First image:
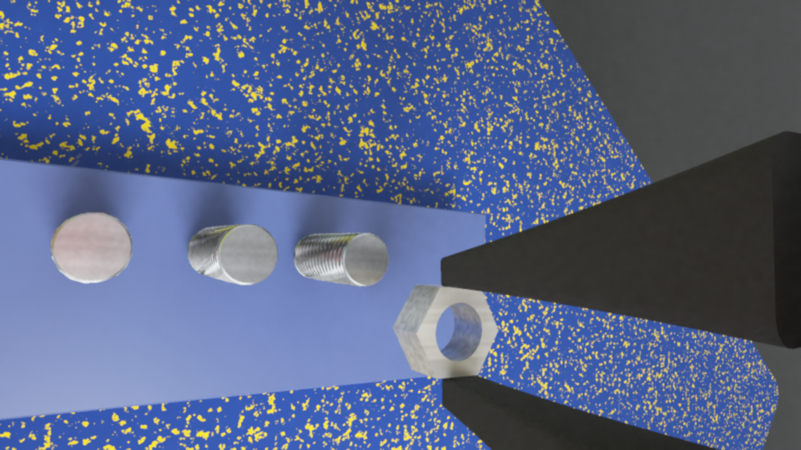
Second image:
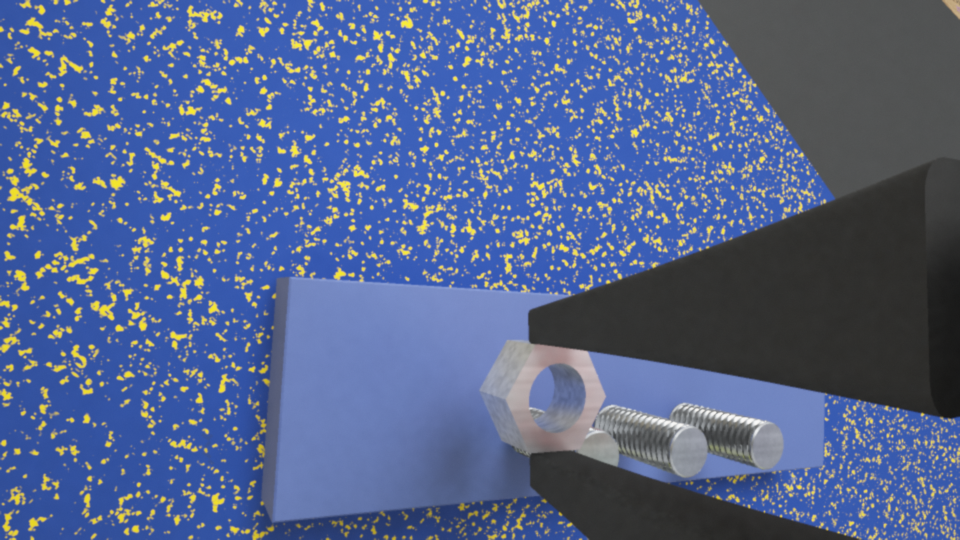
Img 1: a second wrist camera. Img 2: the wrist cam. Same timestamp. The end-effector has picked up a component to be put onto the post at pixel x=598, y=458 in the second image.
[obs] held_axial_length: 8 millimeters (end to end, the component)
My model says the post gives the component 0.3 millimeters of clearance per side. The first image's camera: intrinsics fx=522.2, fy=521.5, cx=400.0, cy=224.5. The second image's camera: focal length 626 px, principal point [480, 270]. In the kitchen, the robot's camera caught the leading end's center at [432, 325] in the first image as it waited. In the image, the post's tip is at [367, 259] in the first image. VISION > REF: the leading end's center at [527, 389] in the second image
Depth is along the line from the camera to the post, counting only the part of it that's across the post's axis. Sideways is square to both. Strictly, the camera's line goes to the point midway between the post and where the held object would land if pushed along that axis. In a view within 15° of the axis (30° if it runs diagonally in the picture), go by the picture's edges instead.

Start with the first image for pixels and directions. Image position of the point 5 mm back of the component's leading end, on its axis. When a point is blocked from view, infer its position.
[448, 329]
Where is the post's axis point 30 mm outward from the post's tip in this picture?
[477, 266]
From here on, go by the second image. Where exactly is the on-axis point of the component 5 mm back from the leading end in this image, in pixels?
[545, 394]
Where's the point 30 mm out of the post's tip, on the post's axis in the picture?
[738, 514]
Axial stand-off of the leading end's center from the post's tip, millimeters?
0 mm
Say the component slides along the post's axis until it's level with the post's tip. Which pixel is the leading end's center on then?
[526, 388]
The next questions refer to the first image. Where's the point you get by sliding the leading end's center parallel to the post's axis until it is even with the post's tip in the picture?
[431, 325]
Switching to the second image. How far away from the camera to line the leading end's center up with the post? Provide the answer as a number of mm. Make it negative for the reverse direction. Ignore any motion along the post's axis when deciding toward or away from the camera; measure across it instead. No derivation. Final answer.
18
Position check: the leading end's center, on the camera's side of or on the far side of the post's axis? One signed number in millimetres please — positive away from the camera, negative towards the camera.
-18
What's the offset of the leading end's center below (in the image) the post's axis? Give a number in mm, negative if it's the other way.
-7
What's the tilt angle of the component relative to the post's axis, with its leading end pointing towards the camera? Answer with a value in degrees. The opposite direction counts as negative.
2.1
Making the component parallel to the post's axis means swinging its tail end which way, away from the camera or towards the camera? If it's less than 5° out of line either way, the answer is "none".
none
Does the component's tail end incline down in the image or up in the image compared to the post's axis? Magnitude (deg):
0.0°
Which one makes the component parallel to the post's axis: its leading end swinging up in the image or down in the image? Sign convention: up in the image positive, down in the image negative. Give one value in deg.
0.0
